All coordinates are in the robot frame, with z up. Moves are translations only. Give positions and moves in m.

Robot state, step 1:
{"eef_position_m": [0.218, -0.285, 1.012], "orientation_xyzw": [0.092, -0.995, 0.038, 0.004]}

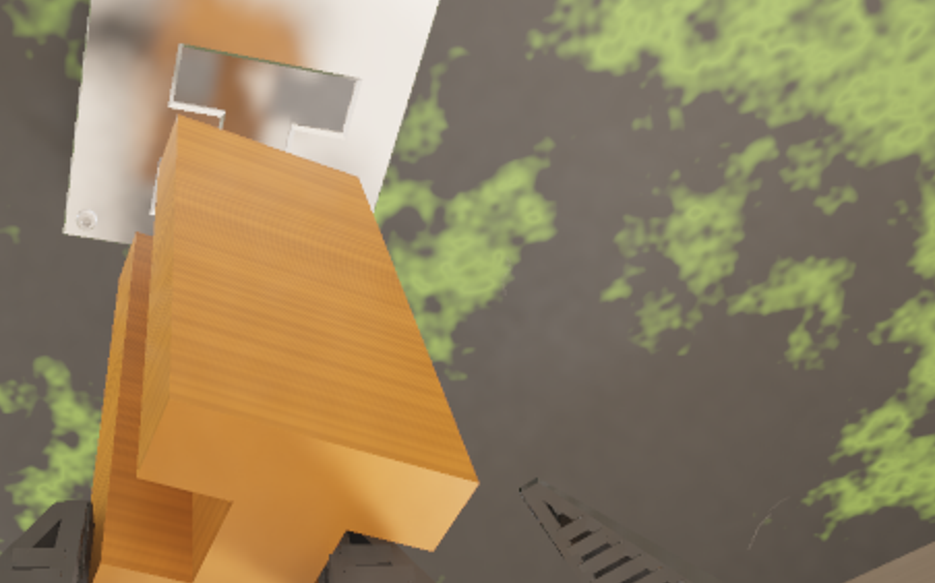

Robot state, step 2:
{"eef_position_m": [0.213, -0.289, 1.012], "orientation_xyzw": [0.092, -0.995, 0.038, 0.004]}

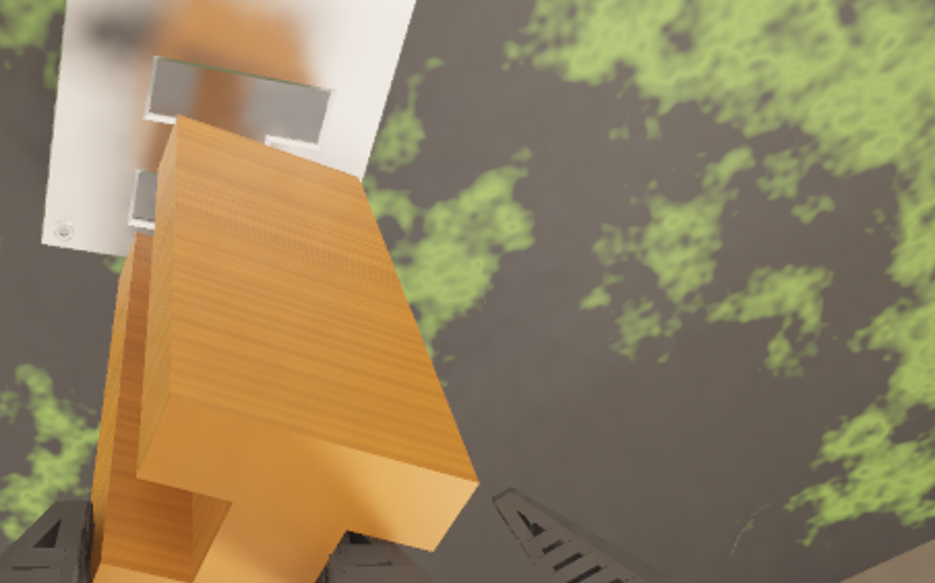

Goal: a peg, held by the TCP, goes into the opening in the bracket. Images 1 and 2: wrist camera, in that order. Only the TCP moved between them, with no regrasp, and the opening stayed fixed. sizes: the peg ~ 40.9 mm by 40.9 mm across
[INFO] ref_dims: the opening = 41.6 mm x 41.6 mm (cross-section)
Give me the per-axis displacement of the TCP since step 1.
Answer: [-0.005, -0.004, 0.000]
